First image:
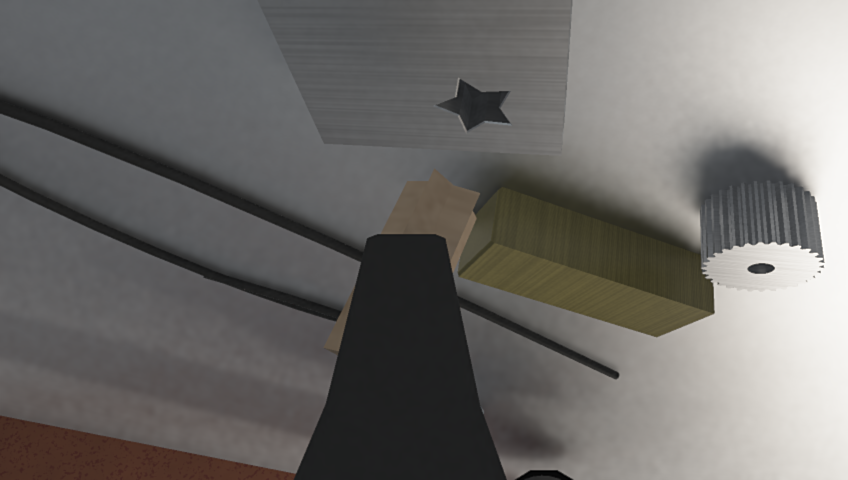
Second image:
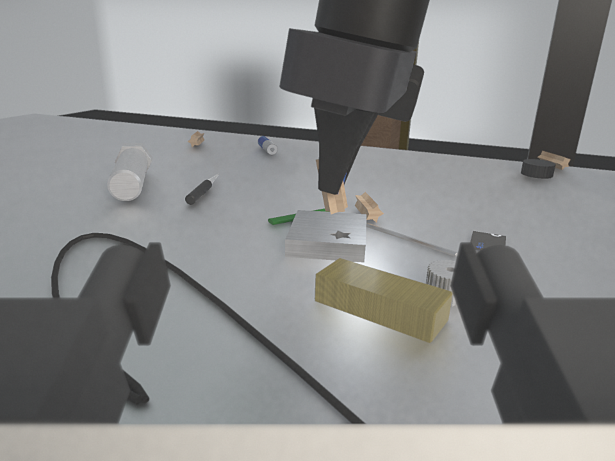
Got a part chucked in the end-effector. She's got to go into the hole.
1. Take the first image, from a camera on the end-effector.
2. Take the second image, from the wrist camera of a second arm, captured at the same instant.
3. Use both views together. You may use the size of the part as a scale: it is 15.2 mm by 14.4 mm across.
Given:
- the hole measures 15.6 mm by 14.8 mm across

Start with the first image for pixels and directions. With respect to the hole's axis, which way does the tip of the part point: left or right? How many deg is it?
13 degrees right
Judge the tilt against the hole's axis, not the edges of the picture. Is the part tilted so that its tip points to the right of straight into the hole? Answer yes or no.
yes
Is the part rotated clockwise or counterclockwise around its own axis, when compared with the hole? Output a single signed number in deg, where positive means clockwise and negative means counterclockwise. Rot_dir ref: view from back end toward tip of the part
9
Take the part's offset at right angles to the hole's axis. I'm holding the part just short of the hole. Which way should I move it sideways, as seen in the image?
Right.
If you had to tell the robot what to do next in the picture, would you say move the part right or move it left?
I'd say move it right.
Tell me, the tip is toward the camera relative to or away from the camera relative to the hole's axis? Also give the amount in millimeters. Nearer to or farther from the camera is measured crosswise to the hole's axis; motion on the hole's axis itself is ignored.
3.7 mm away
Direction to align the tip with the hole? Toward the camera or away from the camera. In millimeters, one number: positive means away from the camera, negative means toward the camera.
-3.7
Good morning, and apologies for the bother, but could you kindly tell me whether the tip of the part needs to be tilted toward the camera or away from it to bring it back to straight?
Away
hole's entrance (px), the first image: (475, 107)
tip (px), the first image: (446, 194)
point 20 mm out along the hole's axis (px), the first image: (461, 192)
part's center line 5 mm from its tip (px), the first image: (436, 216)
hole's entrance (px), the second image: (340, 234)
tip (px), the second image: (337, 210)
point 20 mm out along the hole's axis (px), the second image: (342, 207)
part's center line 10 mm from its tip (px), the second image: (334, 195)
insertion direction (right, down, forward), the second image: [-0.03, 0.93, 0.38]
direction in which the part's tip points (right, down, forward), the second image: [0.19, 0.92, 0.33]
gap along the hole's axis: 18.7 mm
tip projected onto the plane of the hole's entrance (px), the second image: (335, 236)
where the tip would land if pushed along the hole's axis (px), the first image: (460, 116)
